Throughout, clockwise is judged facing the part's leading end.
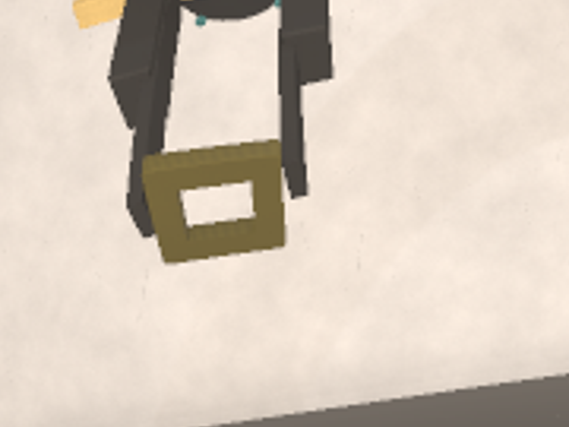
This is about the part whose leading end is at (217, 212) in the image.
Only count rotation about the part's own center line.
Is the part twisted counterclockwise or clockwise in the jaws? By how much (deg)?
clockwise, 10°
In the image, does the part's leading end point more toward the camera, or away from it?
toward
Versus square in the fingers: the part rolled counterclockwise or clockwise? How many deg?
clockwise, 10°
